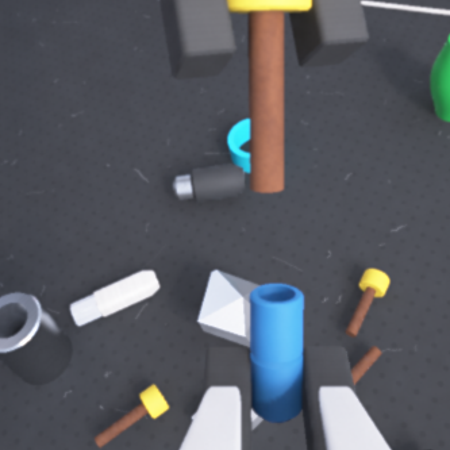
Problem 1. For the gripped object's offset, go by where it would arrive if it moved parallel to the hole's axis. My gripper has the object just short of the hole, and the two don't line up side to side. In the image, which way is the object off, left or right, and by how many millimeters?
Left, 2 mm
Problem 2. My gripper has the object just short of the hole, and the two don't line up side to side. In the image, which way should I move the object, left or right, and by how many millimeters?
Right, 2 mm
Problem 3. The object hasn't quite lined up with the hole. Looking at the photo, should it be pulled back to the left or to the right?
It should be pulled back to the right.
